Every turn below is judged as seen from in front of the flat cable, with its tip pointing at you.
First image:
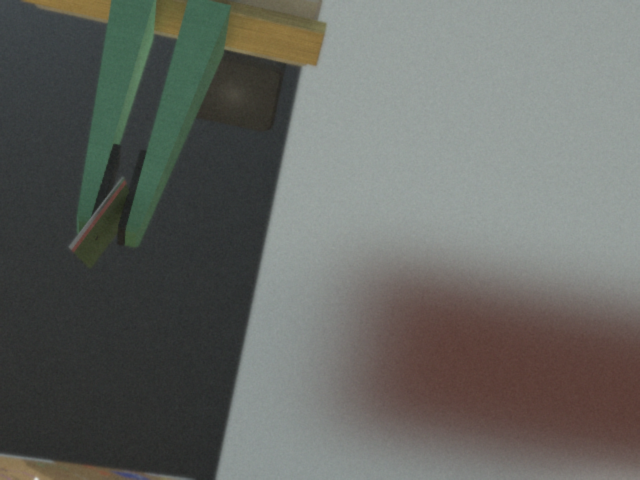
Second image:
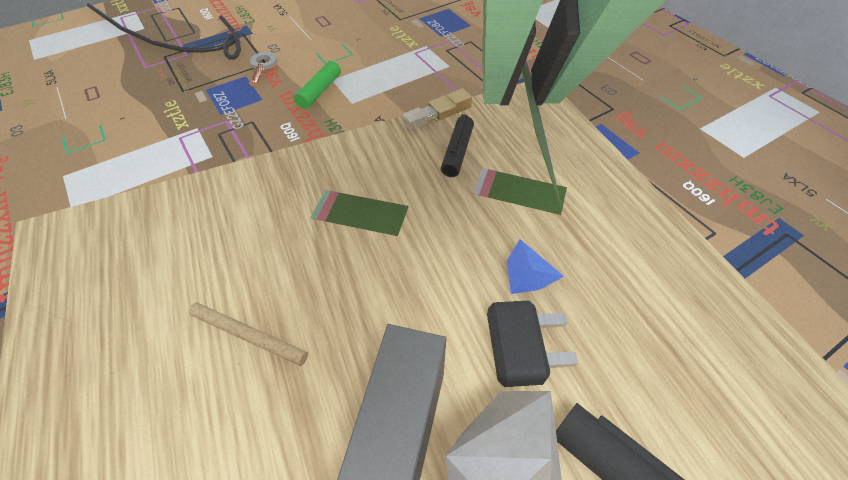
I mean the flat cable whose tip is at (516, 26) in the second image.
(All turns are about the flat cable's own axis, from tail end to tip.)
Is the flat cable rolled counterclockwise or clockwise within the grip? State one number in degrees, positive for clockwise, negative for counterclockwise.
24
